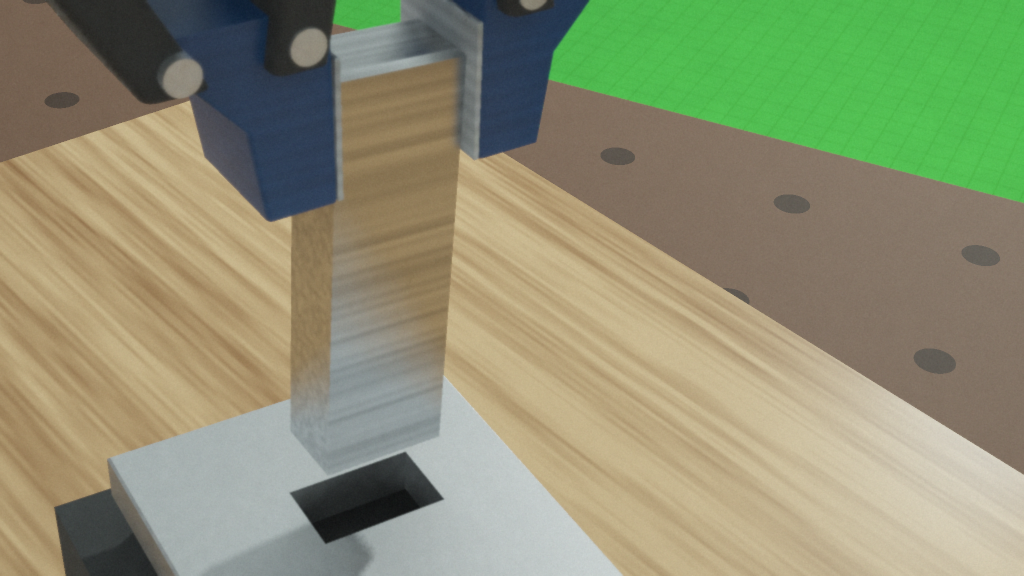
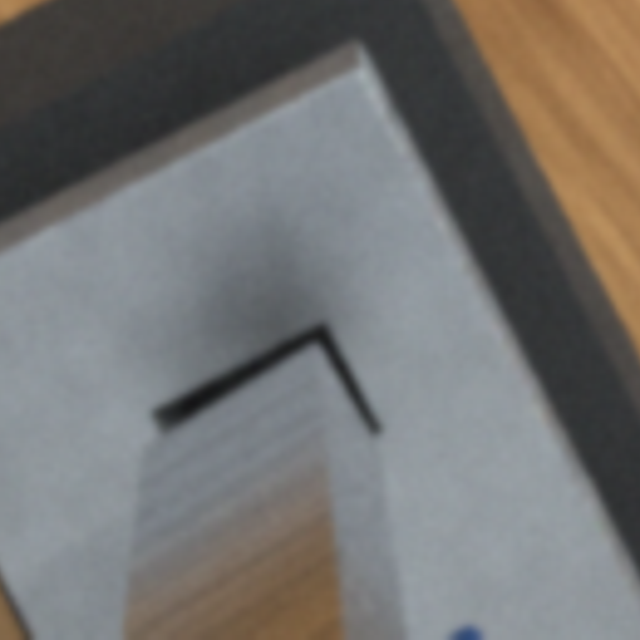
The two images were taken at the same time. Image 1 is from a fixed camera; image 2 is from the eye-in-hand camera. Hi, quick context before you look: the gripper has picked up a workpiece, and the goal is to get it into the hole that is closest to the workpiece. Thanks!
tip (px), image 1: (364, 438)
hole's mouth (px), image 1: (367, 496)
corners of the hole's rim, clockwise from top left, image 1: (289, 492), (405, 451), (444, 499), (325, 544)
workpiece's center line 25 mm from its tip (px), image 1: (370, 295)
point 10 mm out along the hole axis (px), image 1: (366, 443)
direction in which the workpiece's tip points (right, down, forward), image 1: [-0.08, 0.83, 0.55]
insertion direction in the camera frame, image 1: [-0.04, 0.82, 0.57]
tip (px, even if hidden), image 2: (261, 442)
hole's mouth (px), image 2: (266, 422)
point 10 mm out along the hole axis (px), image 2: (263, 493)
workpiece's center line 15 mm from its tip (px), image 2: (263, 558)
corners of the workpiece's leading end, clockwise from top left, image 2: (155, 445), (313, 349), (365, 439), (208, 536)
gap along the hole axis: 8 mm
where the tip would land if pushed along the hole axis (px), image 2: (263, 387)
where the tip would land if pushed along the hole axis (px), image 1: (365, 480)
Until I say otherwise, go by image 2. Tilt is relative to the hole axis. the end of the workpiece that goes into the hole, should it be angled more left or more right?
right
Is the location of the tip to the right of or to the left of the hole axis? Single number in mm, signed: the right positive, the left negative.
0
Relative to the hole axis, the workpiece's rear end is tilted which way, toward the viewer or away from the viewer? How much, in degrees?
toward, 1°
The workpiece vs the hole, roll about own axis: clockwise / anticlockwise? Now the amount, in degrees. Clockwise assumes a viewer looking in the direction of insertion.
anticlockwise, 3°
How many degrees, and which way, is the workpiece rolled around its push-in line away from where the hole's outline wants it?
3° counterclockwise.
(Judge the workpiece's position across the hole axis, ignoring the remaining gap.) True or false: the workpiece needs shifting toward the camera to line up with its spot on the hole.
False
